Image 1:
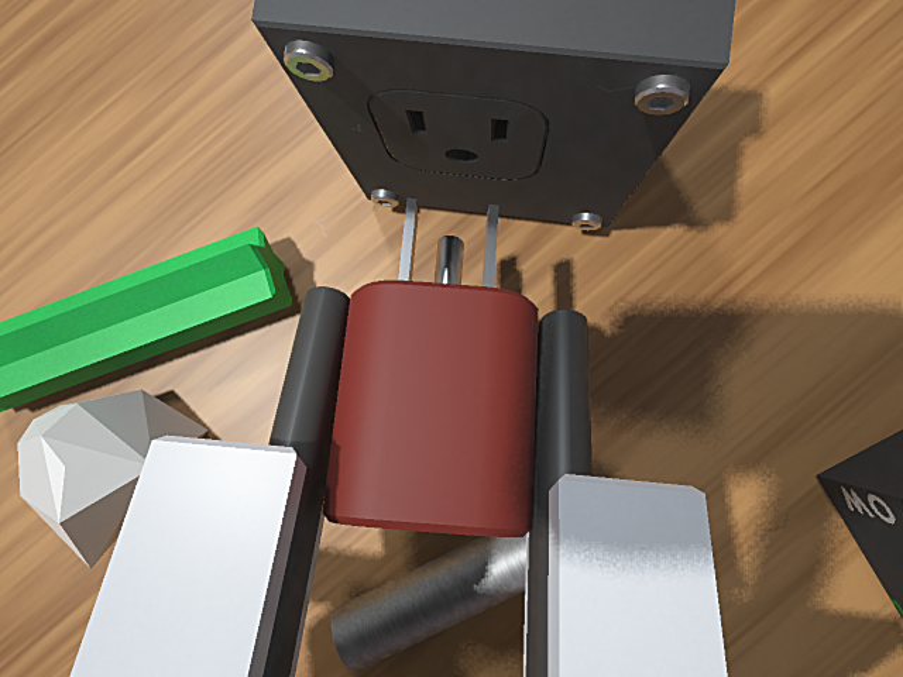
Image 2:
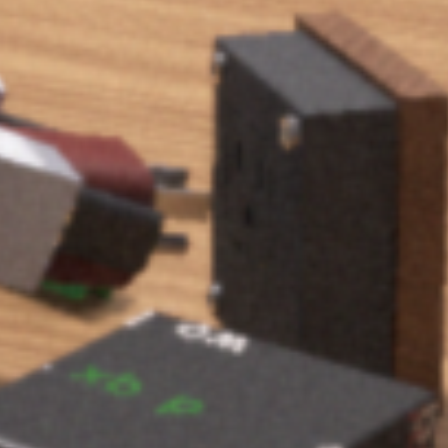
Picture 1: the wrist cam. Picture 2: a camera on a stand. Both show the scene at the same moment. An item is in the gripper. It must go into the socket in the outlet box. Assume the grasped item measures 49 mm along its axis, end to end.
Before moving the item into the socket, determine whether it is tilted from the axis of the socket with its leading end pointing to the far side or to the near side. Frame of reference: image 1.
far side

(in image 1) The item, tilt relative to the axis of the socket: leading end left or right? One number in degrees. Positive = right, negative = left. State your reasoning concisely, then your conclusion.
Leading end at (451, 224)
30 mm back along its center line: (437, 400)
If it were straight, that would be at (426, 401)
The difference has a component of 10.2 px right
At about 6.28 px/mm, that's 10.2 / 6.28 = 1.6 mm
Its tail end leans asin(1.6 / 30) = 3° that way, so its leading end points left
Answer: -3

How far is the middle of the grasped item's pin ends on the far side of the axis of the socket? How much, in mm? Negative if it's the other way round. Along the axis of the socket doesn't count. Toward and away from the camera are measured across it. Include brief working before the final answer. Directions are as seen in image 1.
Image 1: leading end at (451, 224), socket at (460, 141)
Image 2: leading end at (192, 218), socket at (248, 189)
Let g be the gap along the axis, d the offset away from image 1's camera, and s the offset to the right in image 1
s ≈ 0.6 mm
In image 1 it looks 13.3 mm out along the axis: 0.92 g + 0.4 d = 13.3
In image 2 it looks 4.9 mm across the axis (down is positive): 0.89 d + 0.45 s = 4.9
Solving: g = 12.2 mm, d = 5.2 mm
Answer: 5.2

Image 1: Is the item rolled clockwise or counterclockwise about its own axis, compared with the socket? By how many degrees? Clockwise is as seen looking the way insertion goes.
4 degrees clockwise

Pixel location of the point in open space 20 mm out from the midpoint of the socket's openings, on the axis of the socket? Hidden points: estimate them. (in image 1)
(442, 262)

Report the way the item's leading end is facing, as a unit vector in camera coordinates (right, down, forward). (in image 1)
[0.07, -0.96, 0.28]

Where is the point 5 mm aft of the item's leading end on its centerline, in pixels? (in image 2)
(170, 216)

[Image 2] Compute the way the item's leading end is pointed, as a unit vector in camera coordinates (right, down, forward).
[0.92, 0.15, 0.36]

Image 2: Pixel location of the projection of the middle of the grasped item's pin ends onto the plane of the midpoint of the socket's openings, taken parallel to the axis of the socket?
(248, 213)

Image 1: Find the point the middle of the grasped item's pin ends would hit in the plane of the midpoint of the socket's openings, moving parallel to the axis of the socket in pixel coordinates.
(461, 155)

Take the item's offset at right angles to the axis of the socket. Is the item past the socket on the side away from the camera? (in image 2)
Yes

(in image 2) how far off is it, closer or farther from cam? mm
farther, 1.9 mm
